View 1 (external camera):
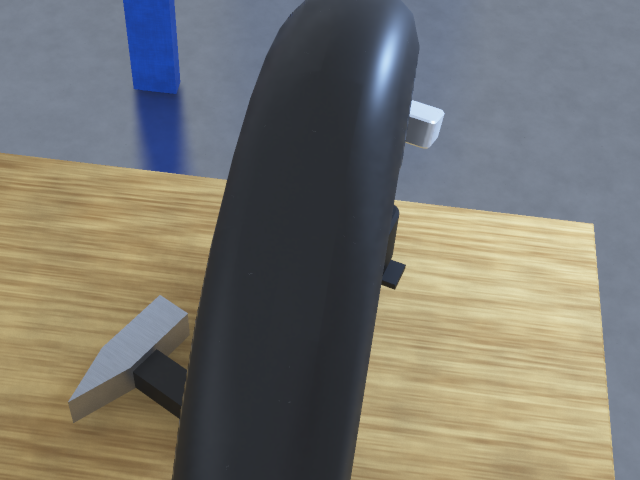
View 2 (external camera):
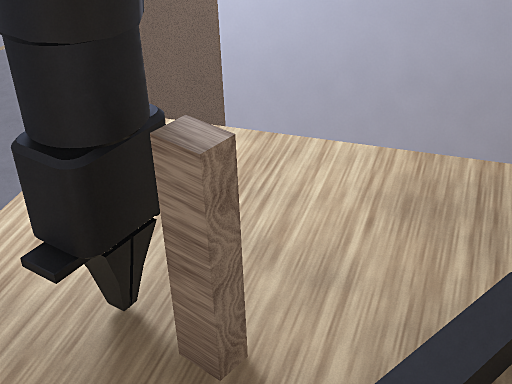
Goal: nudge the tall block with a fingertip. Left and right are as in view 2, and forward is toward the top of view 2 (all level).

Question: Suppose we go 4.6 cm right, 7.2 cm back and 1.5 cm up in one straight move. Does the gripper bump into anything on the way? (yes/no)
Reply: yes
